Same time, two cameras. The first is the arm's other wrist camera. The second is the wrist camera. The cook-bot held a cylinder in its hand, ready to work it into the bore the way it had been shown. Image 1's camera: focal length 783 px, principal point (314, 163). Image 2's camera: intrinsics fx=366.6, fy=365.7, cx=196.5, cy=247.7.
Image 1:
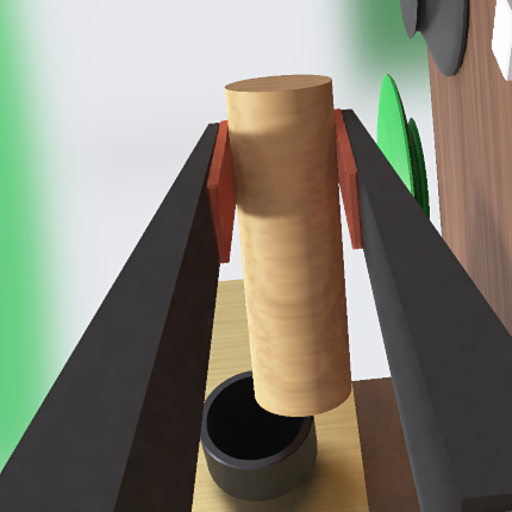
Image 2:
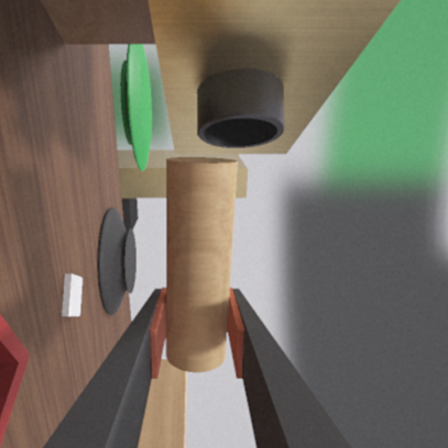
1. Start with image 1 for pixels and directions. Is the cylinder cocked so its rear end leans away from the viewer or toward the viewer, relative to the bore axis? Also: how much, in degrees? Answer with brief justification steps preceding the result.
If it were straight, the cylinder would be seen about 37° from end-on
It's seen about 60° from end-on
Its rear end leans 60 - 37 = 23° away from the viewer, so its tip points toward the viewer
=> Away, 23 deg
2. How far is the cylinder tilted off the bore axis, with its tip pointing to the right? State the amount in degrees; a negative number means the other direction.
-4
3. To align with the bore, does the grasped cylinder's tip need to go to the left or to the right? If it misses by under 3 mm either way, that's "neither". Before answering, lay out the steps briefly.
Tip at (303, 389), bore at (255, 415)
Gap along the axis ≈ 8.6 mm
Pushed straight in, it lands at (306, 412)
Its miss has a component of 51.1 px to the right
Scale that way ≈ 4.24 px/mm
Offset = 51.1 / 4.24 = 12.1 mm
=> Left
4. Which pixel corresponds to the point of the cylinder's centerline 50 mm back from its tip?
(286, 180)
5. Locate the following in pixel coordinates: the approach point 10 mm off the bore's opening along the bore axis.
(250, 389)
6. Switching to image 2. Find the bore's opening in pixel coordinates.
(240, 133)
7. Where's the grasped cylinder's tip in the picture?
(201, 159)
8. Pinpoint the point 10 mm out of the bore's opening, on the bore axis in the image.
(240, 164)
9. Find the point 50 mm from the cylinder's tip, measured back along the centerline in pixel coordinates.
(197, 302)
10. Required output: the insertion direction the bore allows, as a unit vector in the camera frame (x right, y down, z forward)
[0.00, -1.00, 0.08]
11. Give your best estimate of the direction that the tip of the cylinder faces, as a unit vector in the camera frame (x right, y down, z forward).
[0.03, -0.95, -0.31]
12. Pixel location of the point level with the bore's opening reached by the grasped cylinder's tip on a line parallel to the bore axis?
(201, 133)
